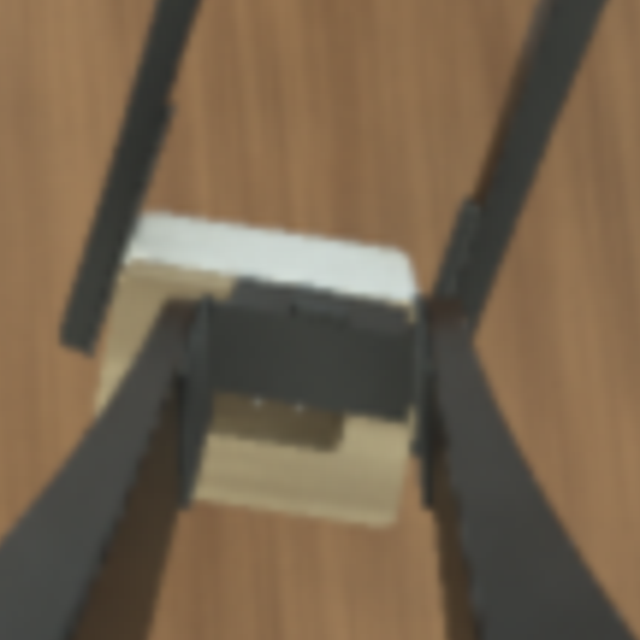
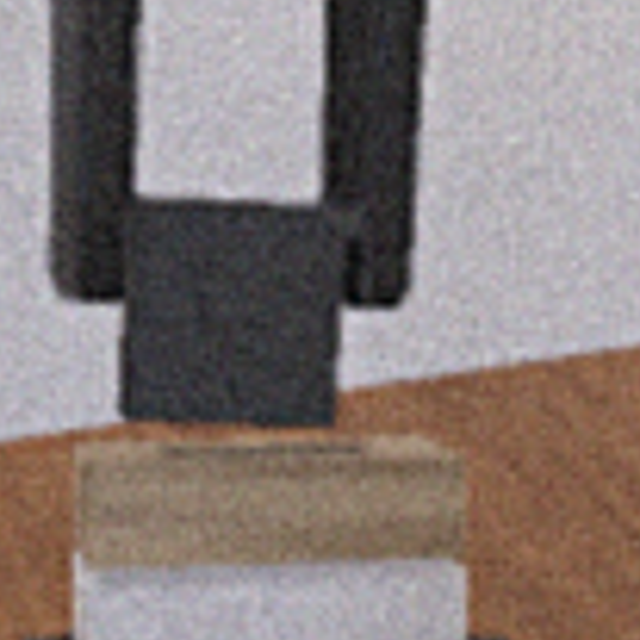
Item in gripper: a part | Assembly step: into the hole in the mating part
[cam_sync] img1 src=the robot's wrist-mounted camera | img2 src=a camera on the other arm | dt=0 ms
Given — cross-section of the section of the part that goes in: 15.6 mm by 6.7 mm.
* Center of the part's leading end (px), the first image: (316, 325)
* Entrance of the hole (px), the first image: (257, 402)
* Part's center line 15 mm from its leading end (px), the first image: (311, 360)
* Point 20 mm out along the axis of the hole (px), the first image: (255, 473)
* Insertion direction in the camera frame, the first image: [-0.03, -0.13, 0.99]
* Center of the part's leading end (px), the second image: (225, 420)
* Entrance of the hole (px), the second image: (262, 450)
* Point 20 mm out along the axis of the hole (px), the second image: (259, 190)
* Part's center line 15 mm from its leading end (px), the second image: (235, 214)
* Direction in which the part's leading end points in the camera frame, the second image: [-0.05, 0.99, 0.11]
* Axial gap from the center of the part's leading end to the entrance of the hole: 3 mm
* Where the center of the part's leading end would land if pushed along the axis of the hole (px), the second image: (225, 462)
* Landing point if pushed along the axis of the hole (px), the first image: (315, 316)
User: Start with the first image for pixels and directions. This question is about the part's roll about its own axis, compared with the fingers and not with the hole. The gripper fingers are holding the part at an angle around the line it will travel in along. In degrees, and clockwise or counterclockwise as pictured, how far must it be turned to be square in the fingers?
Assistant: 11 degrees, counterclockwise
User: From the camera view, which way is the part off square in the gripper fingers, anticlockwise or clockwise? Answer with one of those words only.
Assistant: clockwise
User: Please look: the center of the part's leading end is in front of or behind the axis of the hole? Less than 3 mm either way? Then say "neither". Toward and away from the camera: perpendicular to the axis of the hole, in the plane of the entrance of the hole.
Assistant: In front
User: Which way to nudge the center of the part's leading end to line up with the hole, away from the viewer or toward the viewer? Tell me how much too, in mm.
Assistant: Away, 8 mm
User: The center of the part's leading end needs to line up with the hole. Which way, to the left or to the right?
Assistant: Left
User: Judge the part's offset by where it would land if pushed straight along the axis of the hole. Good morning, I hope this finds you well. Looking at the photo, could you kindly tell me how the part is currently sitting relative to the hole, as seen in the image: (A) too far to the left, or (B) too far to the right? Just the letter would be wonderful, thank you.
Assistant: B
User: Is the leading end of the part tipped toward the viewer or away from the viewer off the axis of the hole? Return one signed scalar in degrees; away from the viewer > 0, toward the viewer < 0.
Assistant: +3
